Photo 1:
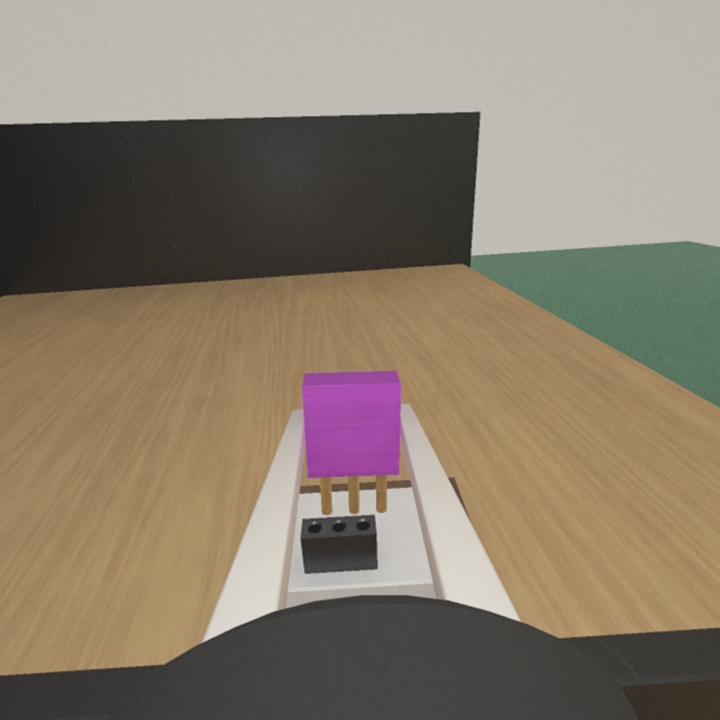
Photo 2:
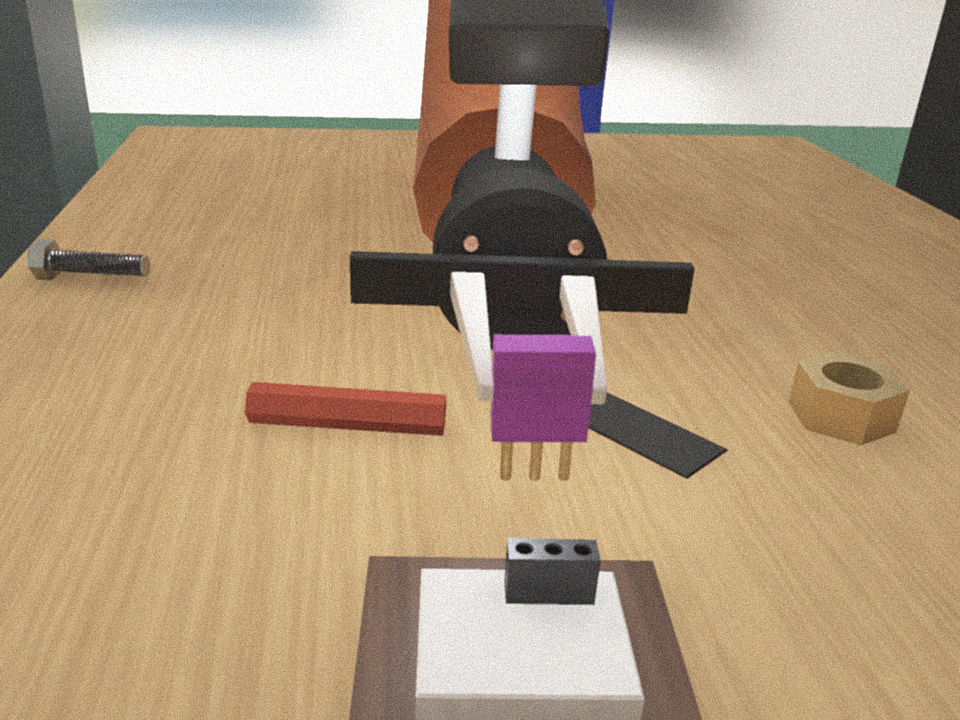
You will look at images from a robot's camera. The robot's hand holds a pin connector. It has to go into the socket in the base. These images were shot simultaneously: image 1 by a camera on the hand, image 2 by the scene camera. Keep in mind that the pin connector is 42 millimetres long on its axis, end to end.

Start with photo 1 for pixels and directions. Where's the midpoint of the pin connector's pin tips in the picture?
(354, 510)
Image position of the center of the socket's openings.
(338, 526)
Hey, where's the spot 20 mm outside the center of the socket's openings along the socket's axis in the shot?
(335, 477)
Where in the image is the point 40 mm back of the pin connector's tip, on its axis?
(351, 386)
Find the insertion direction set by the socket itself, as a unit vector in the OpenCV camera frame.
[0.04, 0.91, 0.41]
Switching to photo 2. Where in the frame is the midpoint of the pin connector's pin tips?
(534, 477)
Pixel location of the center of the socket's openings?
(553, 548)
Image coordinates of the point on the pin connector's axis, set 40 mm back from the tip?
(543, 351)
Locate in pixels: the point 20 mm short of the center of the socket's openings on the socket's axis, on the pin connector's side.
(560, 488)
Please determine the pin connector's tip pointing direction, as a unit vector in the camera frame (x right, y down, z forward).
[-0.02, 0.86, 0.51]
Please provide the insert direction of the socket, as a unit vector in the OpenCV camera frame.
[-0.05, 0.89, 0.46]
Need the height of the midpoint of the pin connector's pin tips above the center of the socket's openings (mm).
16.1 mm
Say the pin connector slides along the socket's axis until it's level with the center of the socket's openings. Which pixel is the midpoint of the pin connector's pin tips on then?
(530, 524)
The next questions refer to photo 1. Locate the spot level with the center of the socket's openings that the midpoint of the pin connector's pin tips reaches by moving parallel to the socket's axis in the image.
(356, 550)
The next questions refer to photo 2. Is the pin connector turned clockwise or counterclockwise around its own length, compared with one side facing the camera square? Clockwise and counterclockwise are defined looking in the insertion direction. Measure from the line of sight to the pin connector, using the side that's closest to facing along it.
Counterclockwise
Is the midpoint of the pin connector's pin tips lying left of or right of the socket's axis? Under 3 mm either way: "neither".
Left
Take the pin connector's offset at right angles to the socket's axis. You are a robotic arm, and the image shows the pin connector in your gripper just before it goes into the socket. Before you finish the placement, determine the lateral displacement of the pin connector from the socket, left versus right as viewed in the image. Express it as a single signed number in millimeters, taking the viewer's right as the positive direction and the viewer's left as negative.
-7.1 mm
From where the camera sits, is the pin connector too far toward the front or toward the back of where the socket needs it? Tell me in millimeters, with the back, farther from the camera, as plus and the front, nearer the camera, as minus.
+9.6 mm
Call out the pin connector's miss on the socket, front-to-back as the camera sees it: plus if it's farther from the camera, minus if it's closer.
+9.6 mm
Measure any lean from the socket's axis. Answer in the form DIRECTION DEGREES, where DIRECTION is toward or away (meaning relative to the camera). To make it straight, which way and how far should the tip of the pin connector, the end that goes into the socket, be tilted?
toward 4
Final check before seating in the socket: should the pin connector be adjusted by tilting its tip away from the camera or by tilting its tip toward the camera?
It should be adjusted by tilting its tip 4° toward the camera.
